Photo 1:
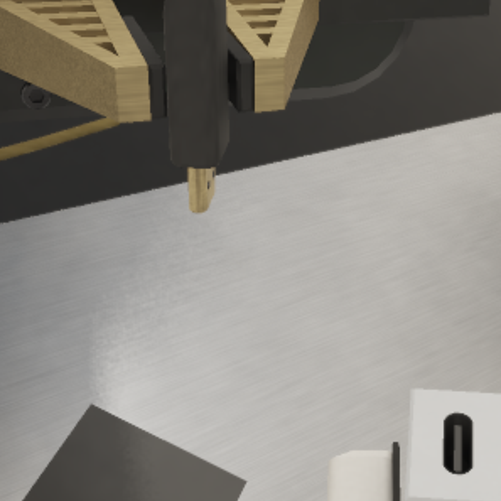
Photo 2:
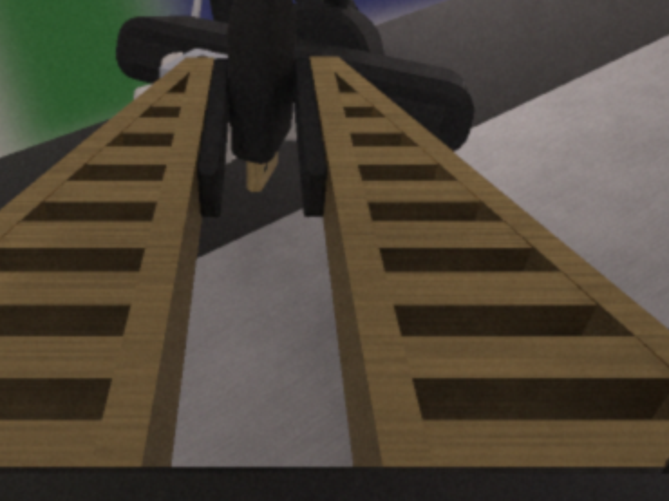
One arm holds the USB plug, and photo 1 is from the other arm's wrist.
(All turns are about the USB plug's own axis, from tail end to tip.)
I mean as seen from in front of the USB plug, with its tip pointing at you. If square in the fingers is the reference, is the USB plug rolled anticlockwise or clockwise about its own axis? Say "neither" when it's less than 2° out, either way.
Anticlockwise
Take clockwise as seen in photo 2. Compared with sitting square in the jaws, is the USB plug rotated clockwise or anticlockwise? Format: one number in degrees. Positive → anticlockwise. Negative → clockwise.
-23
